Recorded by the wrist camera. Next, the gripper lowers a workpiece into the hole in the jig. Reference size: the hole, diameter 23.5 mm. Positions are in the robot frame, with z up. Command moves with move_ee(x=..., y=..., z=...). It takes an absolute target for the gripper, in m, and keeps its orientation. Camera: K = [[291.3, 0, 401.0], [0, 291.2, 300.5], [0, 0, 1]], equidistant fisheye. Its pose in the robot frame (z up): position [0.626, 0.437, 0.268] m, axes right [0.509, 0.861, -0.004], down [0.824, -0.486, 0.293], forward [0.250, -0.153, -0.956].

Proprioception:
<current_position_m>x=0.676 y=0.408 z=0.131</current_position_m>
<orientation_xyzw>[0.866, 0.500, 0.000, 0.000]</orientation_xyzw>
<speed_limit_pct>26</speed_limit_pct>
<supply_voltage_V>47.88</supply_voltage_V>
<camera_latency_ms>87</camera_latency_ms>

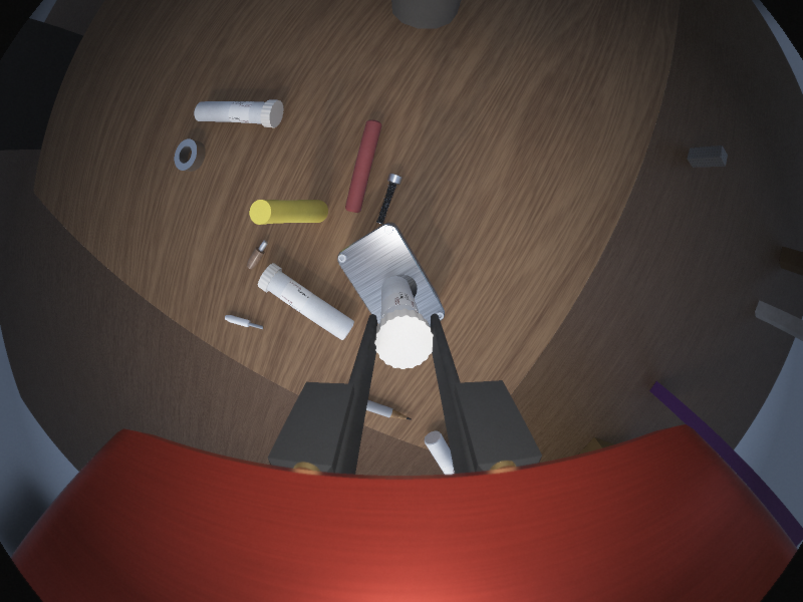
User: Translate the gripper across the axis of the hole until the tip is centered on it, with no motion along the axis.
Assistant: move_ee(x=0.679, y=0.412, z=0.131)
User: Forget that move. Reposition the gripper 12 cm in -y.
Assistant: move_ee(x=0.676, y=0.288, z=0.131)
